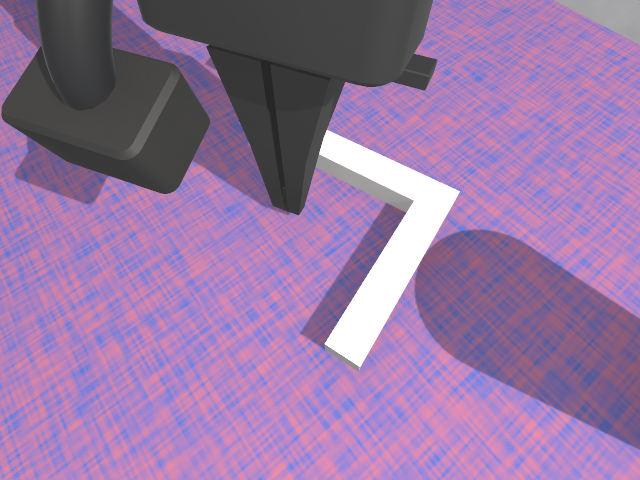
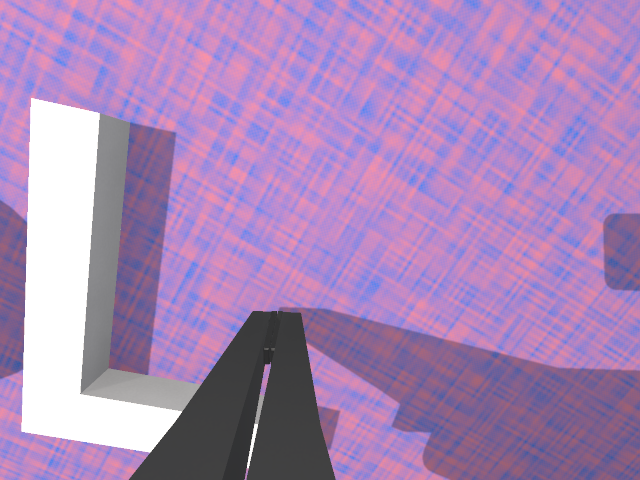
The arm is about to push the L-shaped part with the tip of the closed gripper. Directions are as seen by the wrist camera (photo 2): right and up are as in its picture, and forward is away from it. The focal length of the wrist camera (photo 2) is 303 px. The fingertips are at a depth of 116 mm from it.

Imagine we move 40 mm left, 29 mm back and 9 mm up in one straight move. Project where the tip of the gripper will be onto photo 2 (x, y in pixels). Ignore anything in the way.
[123, 310]

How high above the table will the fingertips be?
33 mm

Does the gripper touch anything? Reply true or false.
false

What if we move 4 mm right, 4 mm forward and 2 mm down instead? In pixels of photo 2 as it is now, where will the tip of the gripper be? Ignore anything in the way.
[289, 319]
